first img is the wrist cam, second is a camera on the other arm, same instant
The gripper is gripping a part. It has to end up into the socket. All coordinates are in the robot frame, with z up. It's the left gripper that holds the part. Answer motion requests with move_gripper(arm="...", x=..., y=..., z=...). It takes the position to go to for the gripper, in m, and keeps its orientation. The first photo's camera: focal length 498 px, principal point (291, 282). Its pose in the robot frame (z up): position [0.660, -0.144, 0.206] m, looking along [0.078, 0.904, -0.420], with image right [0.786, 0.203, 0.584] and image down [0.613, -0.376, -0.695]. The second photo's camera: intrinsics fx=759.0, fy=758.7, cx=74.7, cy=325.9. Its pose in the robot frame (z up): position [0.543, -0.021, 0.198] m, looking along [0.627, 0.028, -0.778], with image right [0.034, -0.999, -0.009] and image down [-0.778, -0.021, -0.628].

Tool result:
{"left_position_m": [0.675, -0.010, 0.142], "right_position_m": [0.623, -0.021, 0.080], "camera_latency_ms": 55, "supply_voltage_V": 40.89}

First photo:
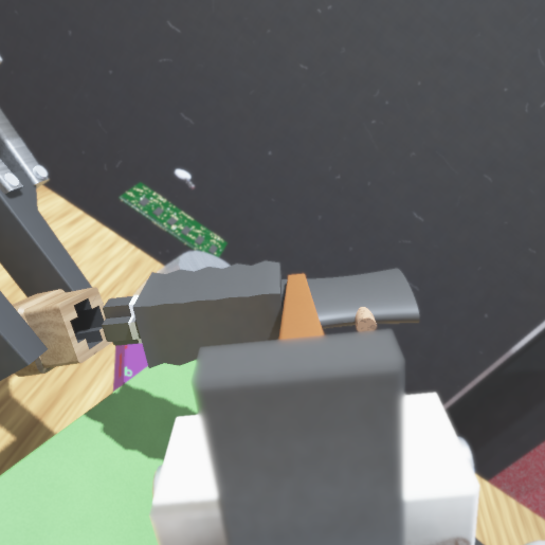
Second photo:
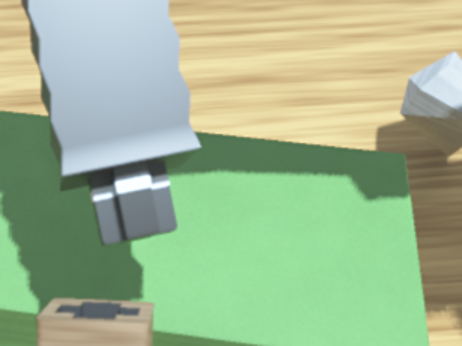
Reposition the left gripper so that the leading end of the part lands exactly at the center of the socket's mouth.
move_gripper(arm="left", x=0.668, y=-0.003, z=0.131)
